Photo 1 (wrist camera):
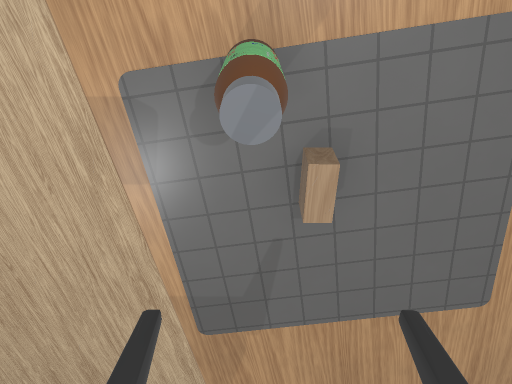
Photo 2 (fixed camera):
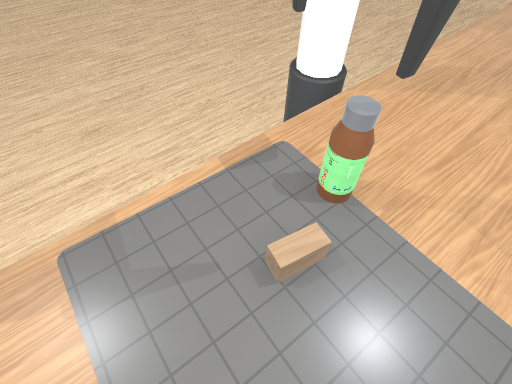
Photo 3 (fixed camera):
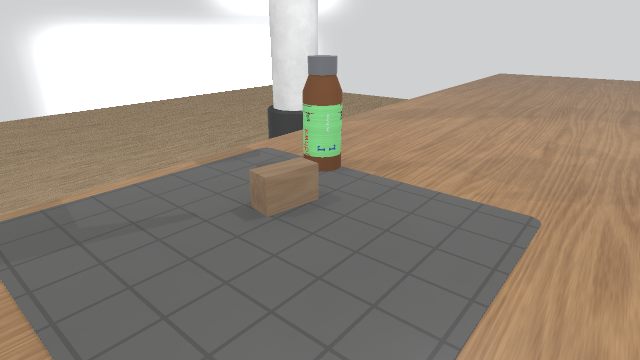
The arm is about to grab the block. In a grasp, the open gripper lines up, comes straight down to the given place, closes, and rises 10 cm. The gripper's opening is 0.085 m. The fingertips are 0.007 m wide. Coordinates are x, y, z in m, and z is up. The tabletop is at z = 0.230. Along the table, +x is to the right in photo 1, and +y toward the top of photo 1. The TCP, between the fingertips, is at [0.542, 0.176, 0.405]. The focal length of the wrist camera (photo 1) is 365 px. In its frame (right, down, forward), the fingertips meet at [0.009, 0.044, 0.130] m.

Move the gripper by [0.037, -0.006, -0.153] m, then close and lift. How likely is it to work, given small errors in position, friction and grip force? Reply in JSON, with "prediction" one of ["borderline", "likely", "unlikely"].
{"prediction": "borderline"}
